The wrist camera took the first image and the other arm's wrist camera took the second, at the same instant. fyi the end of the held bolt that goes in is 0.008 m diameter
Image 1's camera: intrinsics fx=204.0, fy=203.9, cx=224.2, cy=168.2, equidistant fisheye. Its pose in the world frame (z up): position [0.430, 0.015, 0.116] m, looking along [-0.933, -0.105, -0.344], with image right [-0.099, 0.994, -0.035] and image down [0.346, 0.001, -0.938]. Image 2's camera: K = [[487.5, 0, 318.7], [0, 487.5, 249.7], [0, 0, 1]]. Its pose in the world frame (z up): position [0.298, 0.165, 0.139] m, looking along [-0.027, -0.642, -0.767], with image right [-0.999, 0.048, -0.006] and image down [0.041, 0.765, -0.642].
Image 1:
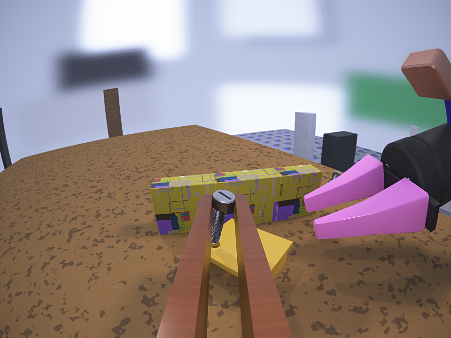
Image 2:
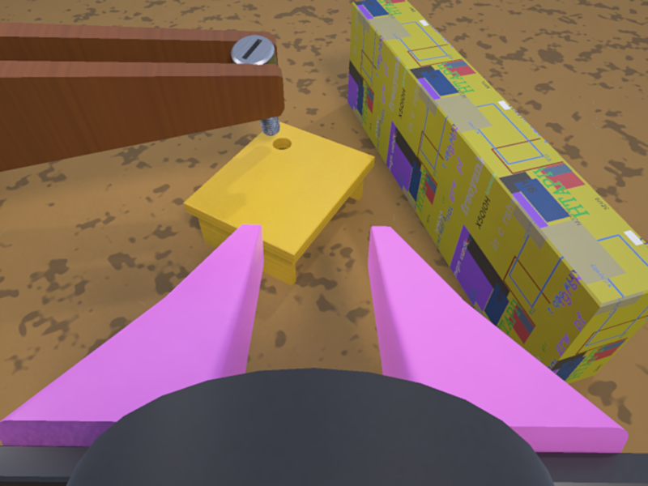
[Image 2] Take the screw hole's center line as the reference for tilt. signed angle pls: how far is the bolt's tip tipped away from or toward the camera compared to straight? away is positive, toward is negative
+14°
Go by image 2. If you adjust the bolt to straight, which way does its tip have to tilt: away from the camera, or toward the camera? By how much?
Toward the camera, 14 degrees
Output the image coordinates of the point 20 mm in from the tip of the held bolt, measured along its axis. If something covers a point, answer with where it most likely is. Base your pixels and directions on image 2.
[263, 95]
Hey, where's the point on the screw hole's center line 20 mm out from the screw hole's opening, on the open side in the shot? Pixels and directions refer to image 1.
[213, 224]
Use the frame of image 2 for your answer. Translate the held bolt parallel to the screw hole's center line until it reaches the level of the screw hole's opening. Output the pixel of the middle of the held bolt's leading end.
[272, 144]
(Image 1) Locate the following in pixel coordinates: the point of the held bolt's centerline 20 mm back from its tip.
[218, 221]
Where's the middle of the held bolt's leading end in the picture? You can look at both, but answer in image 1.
[214, 240]
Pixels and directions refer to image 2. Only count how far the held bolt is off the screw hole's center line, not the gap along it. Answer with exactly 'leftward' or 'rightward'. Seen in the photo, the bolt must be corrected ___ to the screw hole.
rightward
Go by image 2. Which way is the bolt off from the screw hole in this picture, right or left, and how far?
Left, 4 mm
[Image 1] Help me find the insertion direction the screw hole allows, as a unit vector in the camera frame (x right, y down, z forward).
[0.04, 0.94, 0.34]
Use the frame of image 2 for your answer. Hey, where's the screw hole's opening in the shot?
[282, 143]
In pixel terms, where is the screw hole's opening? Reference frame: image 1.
[215, 244]
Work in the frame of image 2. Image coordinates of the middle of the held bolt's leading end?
[271, 129]
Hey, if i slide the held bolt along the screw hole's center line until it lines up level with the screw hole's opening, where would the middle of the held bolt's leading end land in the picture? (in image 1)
[214, 247]
